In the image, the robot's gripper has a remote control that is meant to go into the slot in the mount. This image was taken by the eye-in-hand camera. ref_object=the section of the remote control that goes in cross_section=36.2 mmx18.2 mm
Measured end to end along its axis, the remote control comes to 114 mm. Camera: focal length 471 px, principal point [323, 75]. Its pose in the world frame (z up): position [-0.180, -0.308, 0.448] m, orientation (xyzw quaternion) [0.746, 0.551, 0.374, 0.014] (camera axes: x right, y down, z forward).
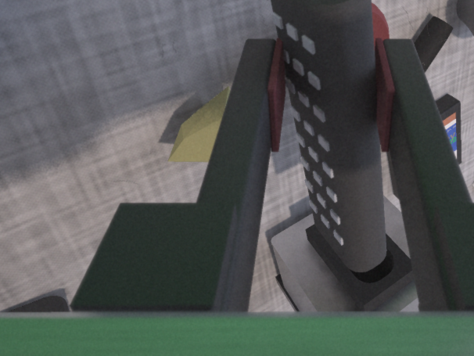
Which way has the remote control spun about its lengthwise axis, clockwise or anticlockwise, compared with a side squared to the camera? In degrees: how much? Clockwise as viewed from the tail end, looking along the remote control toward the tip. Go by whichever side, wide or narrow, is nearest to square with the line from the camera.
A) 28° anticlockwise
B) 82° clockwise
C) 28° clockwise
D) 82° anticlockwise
A
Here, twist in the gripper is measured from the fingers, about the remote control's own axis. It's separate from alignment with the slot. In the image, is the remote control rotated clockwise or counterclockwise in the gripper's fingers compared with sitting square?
counterclockwise
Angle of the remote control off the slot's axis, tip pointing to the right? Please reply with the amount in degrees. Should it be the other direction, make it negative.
0
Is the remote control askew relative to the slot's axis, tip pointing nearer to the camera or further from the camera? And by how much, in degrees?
0°
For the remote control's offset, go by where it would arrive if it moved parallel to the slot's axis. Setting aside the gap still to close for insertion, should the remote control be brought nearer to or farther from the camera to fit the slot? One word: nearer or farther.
farther
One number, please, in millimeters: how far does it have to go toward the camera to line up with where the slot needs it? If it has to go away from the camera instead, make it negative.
-12.6 mm
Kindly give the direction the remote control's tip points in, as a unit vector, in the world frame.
[1.00, 0.00, 0.00]
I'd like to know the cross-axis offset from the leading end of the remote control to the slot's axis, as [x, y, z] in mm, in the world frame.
[0.0, 9.3, -9.2]
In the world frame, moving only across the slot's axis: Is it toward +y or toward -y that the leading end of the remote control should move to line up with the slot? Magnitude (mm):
+y, 9.3 mm
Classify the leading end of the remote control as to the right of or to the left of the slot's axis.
left
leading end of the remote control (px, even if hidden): [349, 236]
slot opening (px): [358, 247]
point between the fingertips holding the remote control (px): [329, 66]
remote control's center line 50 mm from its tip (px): [337, 148]
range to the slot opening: 23.4 cm
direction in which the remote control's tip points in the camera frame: [0.11, 0.81, 0.57]
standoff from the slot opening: 26.3 mm
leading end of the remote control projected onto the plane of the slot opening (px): [354, 272]
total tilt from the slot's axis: 0°
